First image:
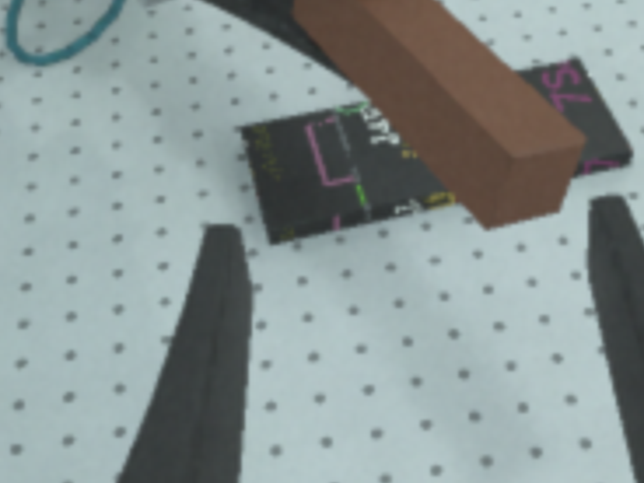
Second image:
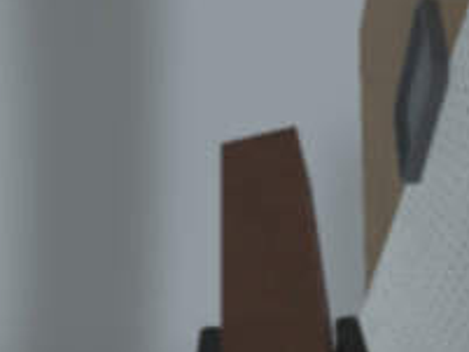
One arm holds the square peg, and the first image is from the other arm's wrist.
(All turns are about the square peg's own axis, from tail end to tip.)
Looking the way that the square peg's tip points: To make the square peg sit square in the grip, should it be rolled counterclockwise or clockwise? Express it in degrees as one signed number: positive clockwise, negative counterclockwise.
+10
